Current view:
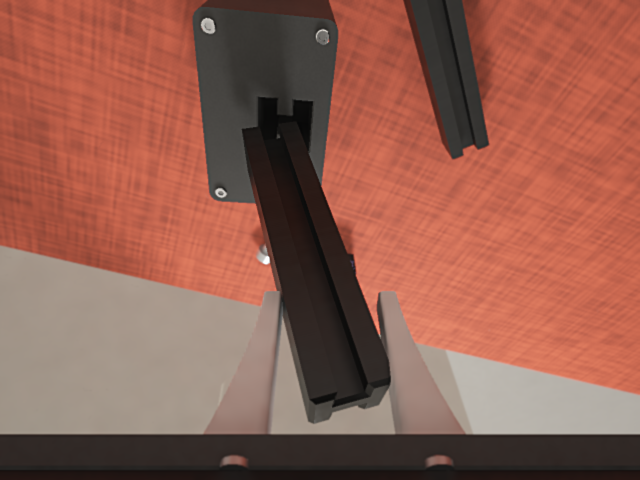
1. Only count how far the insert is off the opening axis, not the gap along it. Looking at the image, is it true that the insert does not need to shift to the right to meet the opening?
No

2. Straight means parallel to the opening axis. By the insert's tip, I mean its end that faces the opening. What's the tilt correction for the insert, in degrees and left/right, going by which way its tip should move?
16° right

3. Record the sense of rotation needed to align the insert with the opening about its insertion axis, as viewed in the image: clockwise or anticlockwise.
clockwise

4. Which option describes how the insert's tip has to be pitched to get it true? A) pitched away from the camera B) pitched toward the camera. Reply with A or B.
A

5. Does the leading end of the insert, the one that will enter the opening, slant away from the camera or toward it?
toward

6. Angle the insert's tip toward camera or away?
away

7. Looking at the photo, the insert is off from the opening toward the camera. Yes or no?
No

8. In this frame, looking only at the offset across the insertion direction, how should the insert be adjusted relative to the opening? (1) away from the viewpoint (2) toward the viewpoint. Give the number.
2
